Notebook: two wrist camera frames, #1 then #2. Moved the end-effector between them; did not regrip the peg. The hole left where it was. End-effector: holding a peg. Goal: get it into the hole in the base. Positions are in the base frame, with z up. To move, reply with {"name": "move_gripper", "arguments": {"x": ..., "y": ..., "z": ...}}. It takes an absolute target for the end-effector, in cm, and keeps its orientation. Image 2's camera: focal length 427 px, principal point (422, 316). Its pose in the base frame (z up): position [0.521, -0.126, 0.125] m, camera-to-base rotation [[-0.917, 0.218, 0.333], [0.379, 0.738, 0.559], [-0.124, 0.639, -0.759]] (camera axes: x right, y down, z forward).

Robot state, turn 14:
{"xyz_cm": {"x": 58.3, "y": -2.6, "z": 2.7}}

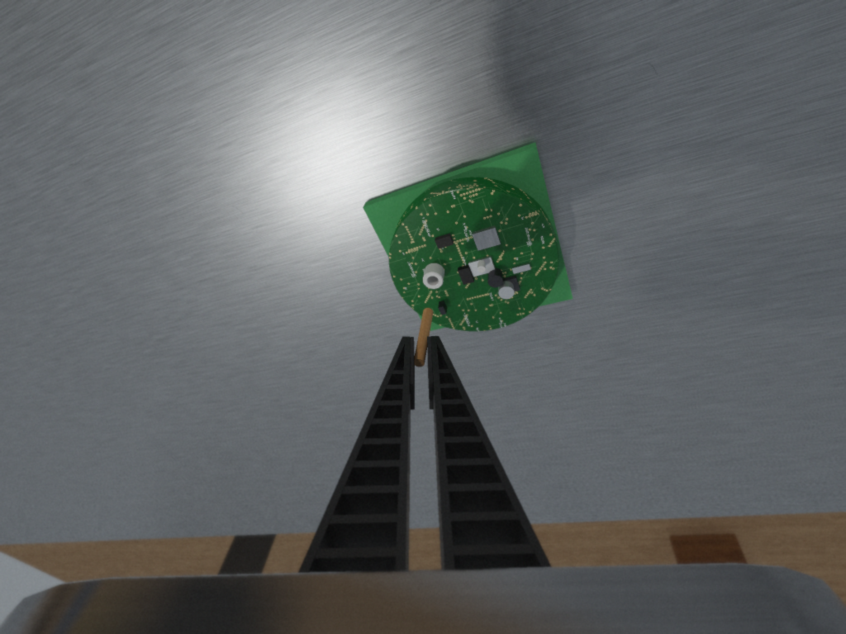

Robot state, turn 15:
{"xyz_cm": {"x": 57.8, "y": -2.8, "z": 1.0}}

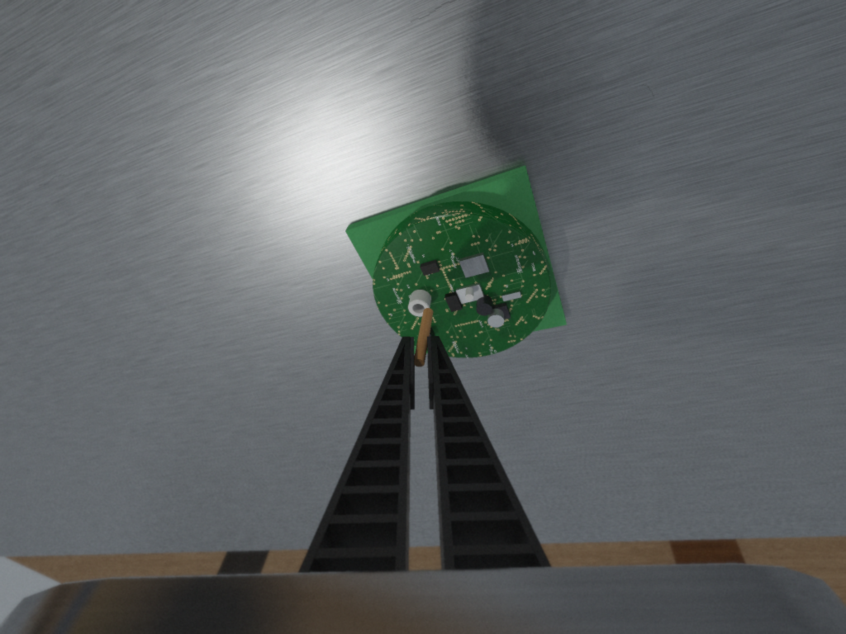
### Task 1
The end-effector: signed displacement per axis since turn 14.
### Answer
{"x": -0.5, "y": -0.2, "z": -1.7}
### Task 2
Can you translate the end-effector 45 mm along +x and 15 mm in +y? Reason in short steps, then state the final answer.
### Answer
Now at {"x": 57.8, "y": -2.8, "z": 1.0}
Move by {"x": 4.5, "y": 1.5, "z": 0.0}
x: 57.8 + 4.5 = 62.3
y: -2.8 + 1.5 = -1.3
z: 1.0 + 0.0 = 1.0
So: {"name": "move_gripper", "arguments": {"x": 62.3, "y": -1.3, "z": 1.0}}
